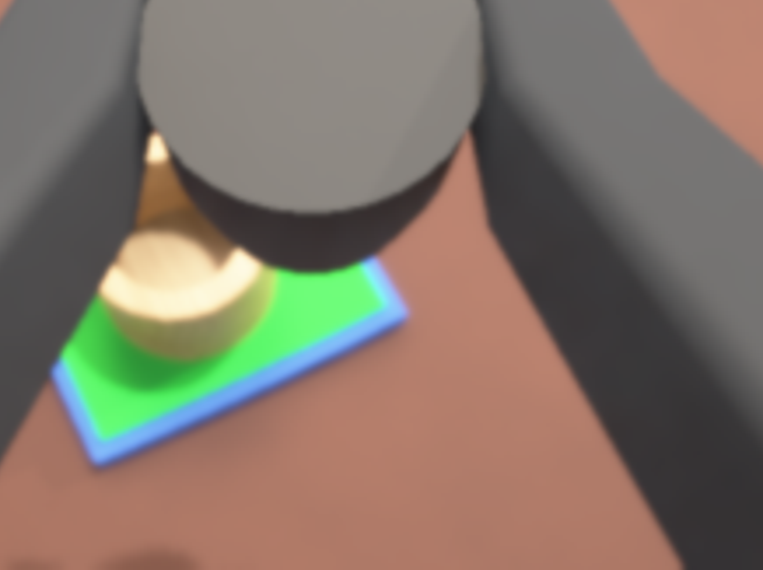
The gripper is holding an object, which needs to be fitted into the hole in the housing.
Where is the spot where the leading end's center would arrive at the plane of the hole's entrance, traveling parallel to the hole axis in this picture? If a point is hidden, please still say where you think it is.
[311, 386]
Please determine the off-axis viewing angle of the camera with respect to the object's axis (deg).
21.2°
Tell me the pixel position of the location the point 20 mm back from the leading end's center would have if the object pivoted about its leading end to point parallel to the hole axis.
[311, 70]
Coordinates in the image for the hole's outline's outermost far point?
[159, 158]
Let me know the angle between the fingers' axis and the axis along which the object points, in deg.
58.8°
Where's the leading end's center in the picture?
[311, 177]
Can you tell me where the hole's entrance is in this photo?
[170, 223]
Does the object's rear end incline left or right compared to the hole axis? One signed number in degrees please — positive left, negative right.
0.0
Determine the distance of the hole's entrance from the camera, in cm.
19.2 cm
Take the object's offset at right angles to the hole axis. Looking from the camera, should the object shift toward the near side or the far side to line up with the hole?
Far side
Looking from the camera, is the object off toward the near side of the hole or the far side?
Near side
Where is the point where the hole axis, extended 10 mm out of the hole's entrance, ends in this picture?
[163, 201]
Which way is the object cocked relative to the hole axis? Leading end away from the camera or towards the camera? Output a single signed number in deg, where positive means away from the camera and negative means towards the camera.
0.0
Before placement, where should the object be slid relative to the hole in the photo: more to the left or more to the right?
It should be slid more to the left.
